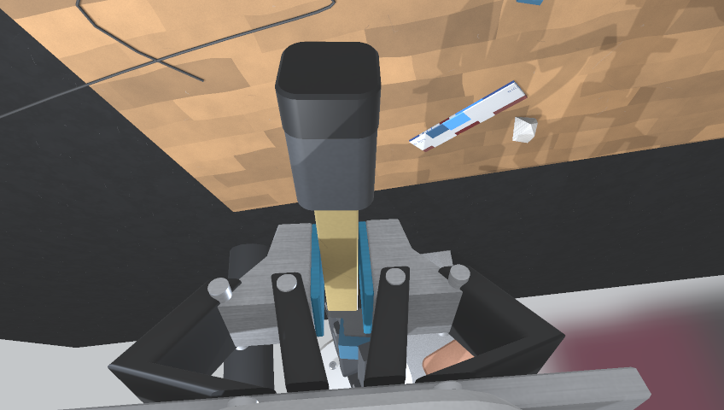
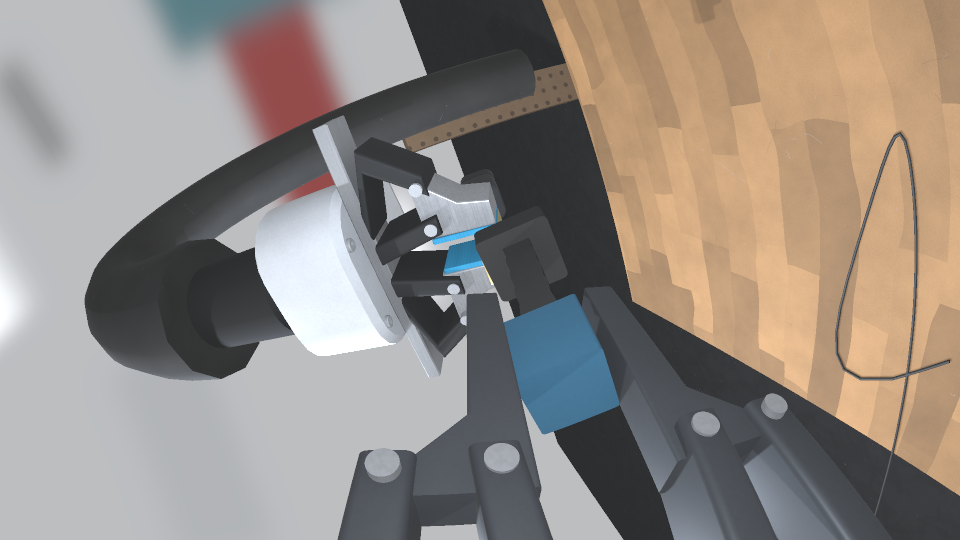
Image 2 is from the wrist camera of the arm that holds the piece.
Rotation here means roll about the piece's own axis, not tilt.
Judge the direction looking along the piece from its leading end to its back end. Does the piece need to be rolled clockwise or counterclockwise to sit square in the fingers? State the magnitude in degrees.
23.9 degrees counterclockwise
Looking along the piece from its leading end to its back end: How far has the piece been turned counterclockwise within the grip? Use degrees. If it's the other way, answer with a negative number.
-23.9
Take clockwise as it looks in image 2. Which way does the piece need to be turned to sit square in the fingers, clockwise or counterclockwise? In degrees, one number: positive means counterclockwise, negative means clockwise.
-23.9
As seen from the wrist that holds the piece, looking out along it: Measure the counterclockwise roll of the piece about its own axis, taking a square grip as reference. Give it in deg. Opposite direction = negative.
23.9
